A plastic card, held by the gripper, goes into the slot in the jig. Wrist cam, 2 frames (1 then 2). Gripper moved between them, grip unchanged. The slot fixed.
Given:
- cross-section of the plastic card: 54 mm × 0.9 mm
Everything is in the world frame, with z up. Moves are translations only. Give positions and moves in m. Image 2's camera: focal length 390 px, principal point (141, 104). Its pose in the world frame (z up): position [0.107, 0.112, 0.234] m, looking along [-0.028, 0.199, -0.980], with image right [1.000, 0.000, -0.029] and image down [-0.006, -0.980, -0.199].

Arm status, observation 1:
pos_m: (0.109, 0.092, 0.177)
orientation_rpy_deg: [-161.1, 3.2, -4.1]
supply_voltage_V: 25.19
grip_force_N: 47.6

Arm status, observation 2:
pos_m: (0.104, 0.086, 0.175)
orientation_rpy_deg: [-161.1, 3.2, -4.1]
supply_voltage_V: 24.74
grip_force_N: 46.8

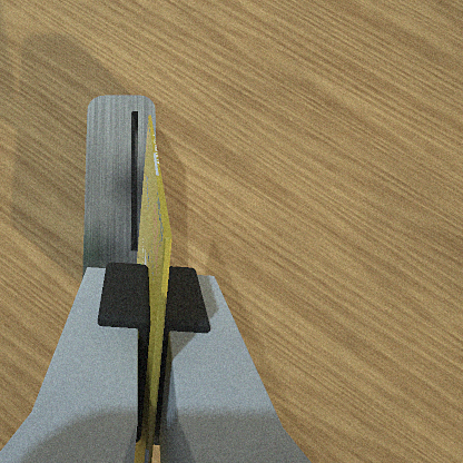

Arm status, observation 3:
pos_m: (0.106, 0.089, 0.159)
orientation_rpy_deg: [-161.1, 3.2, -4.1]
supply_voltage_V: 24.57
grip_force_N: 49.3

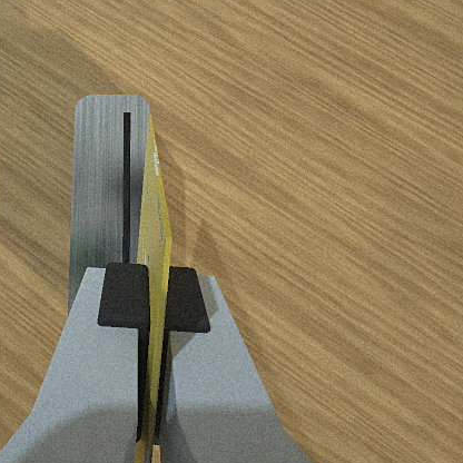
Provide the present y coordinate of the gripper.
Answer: 0.089 m

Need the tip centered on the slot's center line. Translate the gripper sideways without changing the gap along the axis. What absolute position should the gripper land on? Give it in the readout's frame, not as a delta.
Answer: (0.100, 0.091, 0.159)

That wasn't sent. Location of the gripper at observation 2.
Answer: (0.104, 0.086, 0.175)
